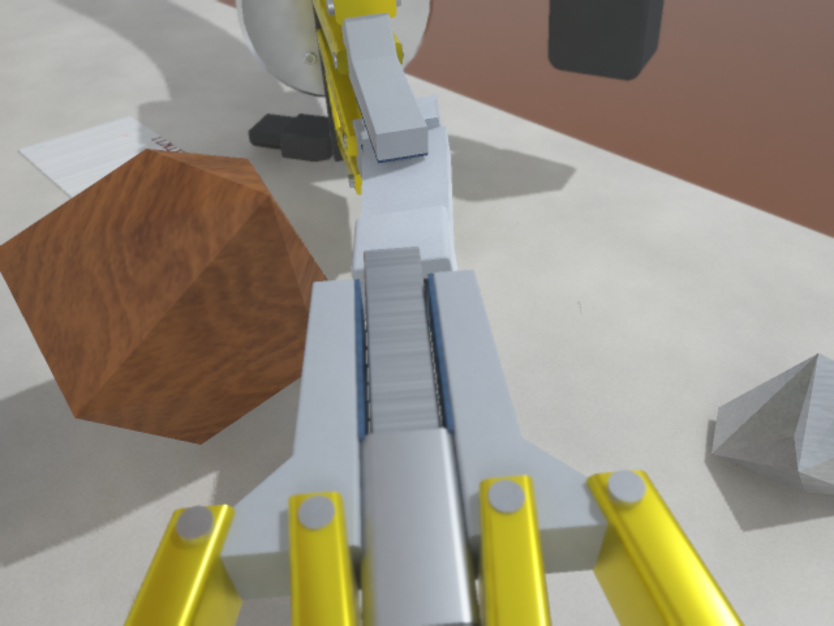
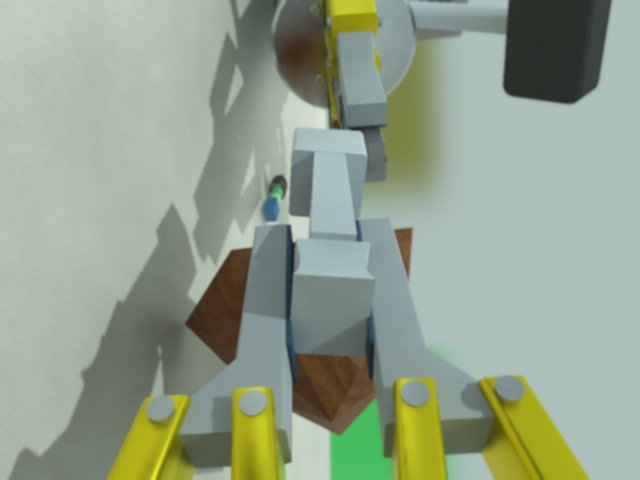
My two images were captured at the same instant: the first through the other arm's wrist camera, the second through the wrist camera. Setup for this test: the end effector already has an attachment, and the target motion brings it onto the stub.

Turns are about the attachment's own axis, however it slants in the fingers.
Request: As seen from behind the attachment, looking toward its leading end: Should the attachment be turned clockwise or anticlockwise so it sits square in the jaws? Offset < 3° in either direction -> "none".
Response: anticlockwise
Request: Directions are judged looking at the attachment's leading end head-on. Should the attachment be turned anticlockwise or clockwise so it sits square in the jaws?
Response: clockwise
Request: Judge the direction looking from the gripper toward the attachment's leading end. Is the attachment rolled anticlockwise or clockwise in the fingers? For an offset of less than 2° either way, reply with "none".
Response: clockwise
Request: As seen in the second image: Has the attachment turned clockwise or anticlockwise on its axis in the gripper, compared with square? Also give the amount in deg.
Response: clockwise, 8°
